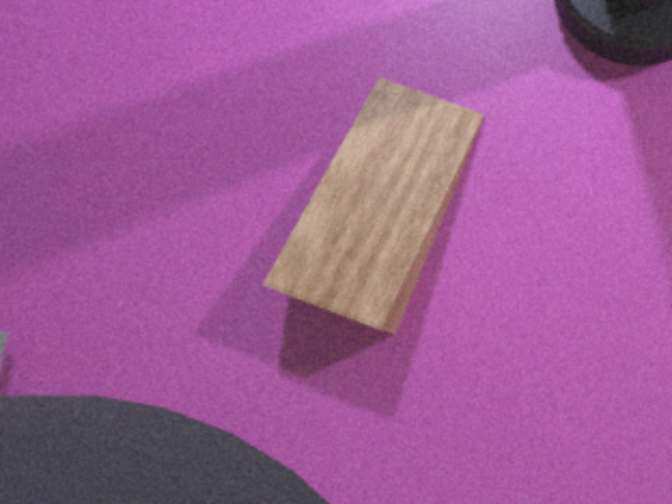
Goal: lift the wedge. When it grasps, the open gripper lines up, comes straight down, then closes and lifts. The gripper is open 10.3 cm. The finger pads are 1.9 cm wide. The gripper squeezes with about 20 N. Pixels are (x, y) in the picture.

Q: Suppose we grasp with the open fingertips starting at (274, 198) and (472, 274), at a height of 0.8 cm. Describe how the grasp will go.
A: It's held firmly, and lifts cleanly.
